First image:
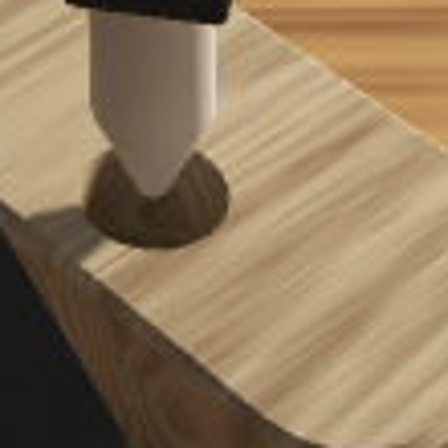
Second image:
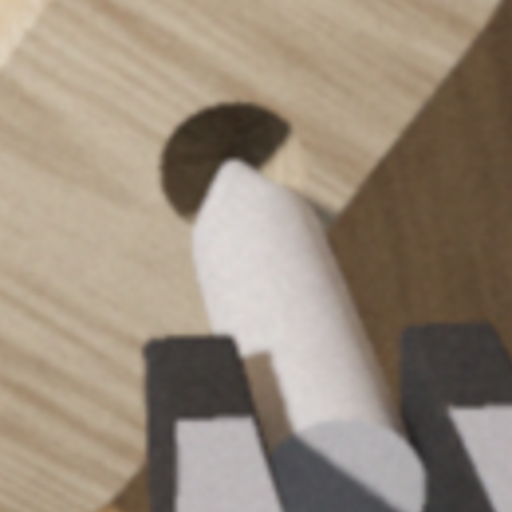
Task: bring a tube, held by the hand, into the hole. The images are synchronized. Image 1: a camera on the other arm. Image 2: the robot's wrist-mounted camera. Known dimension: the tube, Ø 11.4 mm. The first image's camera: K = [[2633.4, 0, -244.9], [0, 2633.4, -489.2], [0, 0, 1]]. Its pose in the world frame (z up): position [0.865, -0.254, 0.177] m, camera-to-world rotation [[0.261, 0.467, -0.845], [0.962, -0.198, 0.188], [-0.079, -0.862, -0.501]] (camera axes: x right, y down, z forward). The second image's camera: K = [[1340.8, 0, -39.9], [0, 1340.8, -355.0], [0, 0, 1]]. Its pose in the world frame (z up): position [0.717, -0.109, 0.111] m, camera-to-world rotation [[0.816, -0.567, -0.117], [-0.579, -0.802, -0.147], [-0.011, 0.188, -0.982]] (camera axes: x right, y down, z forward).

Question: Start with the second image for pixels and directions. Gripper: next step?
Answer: It's lined up and straight, so guide it straight in.
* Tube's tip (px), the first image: (153, 186)
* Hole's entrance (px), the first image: (153, 193)
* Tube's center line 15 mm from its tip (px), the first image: (152, 65)
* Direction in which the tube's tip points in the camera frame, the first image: [0.08, 0.86, 0.50]
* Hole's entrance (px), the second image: (232, 169)
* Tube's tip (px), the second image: (234, 175)
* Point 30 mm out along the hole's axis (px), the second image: (308, 399)
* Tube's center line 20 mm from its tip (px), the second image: (282, 317)
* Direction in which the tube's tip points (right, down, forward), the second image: [0.01, -0.19, 0.98]
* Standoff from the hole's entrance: 0.0010 m
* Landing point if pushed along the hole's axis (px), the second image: (232, 169)
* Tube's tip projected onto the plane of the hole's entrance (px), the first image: (153, 193)
